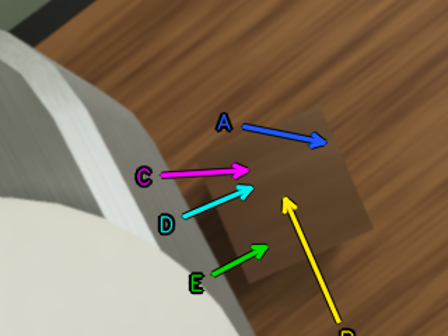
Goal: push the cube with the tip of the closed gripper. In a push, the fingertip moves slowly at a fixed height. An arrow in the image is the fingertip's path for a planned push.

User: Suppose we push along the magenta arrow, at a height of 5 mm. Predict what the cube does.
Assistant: It slides, and turns clockwise by about 15° (seen from above).
